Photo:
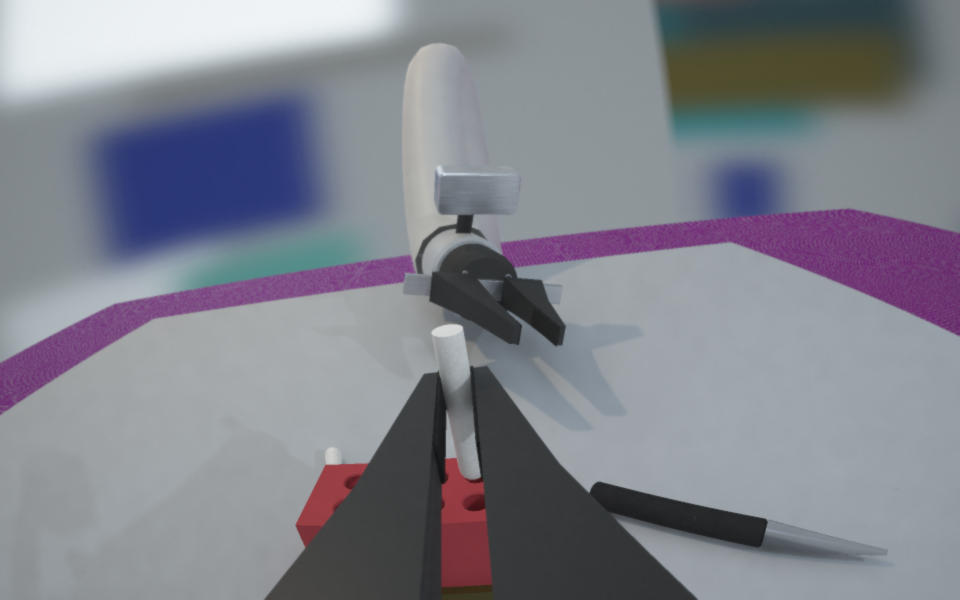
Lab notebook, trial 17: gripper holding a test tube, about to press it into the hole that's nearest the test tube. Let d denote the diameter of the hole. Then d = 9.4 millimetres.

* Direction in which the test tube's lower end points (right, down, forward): [0.14, 0.94, 0.32]
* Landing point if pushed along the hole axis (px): [478, 502]
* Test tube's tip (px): [474, 476]
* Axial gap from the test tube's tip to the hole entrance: 11 mm
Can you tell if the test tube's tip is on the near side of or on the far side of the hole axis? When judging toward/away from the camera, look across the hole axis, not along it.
Near side
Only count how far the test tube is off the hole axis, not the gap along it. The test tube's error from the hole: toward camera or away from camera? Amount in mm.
Toward camera, 1 mm.
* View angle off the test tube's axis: 51.1°
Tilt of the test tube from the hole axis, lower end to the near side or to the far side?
Far side
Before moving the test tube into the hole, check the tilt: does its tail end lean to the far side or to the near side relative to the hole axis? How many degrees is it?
Near side, 2.4°
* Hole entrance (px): [476, 501]
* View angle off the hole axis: 50.6°
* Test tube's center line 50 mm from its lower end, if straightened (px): [450, 333]
